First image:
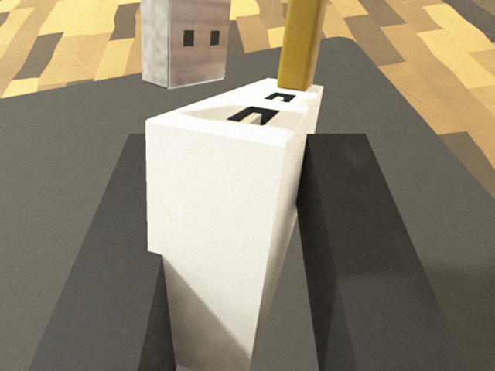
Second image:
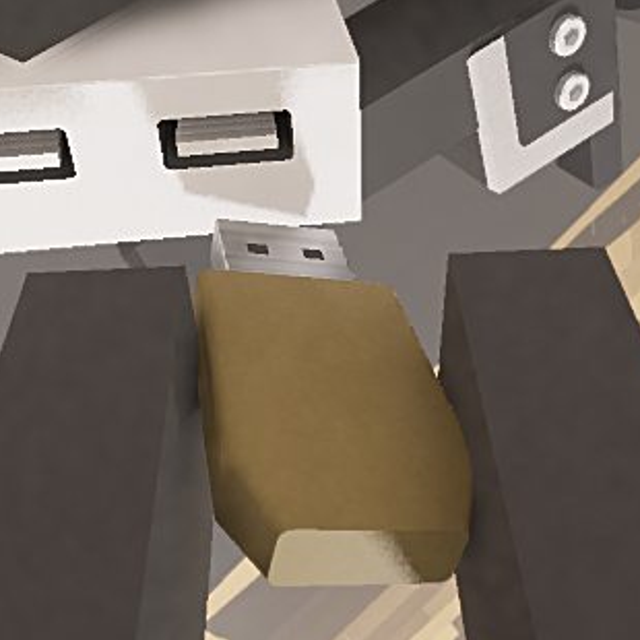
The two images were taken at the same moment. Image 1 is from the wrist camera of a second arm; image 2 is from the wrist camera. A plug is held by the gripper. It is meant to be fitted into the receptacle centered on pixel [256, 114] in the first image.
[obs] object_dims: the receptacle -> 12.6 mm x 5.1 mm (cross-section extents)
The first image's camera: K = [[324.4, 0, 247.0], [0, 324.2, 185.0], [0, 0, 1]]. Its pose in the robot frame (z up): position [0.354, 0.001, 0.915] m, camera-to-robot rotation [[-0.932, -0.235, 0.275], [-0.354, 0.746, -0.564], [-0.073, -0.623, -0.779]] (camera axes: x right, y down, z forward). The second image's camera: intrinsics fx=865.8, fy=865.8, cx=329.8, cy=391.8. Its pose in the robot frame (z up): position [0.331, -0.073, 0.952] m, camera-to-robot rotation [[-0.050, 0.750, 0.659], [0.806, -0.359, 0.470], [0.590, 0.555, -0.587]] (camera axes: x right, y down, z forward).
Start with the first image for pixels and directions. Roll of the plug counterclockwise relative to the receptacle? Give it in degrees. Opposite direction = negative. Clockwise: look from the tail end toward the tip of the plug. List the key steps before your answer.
Across its tip, its midline runs from [174, 77] to [199, 84]
Matched to the receptacle, that would run from [171, 77] to [202, 83]
So it's rolled about 15° clockwise
=> -15
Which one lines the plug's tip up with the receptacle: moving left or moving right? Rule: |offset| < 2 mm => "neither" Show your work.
Tip at [186, 80], receptacle at [256, 114]
Gap along the axis ≈ 3.7 mm
Pushed straight in, it lands at [185, 107]
Its miss has a component of 70.4 px left
Scale that way ≈ 7.02 px/mm
Offset = 70.4 / 7.02 = 10.0 mm
=> right
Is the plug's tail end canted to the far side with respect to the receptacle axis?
no
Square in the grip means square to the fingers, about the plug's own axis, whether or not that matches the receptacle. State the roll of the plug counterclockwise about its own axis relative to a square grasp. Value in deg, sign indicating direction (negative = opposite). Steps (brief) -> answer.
Across its tip, its midline runs from [174, 77] to [199, 84]
Square in the fingers, that would run from [171, 77] to [201, 83]
So it's rolled about 14° clockwise
=> -14
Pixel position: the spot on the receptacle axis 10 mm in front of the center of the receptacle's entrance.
[265, 39]
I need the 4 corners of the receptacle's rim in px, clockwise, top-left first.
[225, 119], [250, 105], [280, 110], [263, 126]
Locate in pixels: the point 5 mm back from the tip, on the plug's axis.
[188, 41]
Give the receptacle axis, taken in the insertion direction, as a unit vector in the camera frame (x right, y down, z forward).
[-0.11, 0.91, 0.41]
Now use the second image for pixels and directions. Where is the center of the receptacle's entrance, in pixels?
[227, 140]
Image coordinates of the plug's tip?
[272, 243]
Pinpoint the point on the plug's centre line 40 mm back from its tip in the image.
[365, 544]
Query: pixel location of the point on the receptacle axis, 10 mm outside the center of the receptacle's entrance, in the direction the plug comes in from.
[230, 191]
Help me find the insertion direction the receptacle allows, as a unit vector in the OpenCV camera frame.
[-0.12, -0.66, 0.74]
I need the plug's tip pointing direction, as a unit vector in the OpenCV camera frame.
[-0.20, -0.61, 0.76]
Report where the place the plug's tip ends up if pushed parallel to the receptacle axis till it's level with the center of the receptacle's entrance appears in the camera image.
[269, 224]
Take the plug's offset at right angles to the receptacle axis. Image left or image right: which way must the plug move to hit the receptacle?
Image left
